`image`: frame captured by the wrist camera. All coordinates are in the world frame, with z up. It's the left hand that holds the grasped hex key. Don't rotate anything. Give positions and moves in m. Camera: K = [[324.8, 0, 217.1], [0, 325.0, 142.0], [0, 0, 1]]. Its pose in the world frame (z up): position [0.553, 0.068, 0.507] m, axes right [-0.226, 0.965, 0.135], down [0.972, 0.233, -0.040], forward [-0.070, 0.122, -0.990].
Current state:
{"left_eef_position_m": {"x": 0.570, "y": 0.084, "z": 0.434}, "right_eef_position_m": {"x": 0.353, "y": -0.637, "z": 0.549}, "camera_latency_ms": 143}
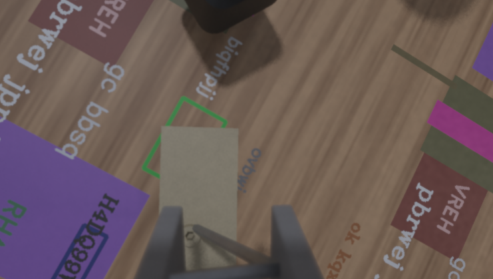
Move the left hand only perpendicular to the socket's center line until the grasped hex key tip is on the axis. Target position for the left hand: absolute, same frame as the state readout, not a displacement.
{"x": 0.573, "y": 0.083, "z": 0.434}
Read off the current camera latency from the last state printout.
143 ms
